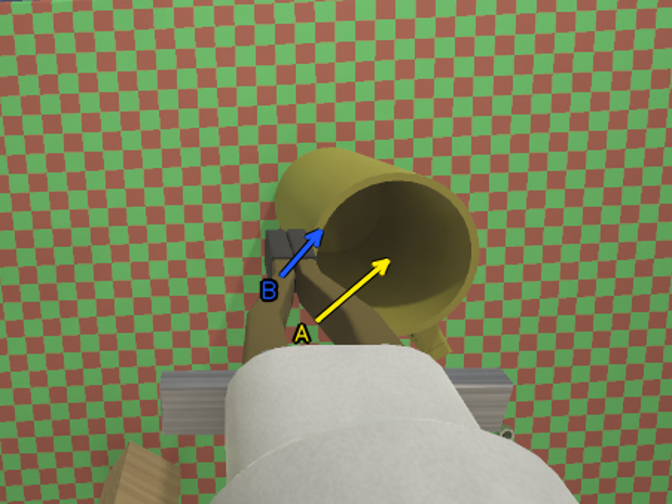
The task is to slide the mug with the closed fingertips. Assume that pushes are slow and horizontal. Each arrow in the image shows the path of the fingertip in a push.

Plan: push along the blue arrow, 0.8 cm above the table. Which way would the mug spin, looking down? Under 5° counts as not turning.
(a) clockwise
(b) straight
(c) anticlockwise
b
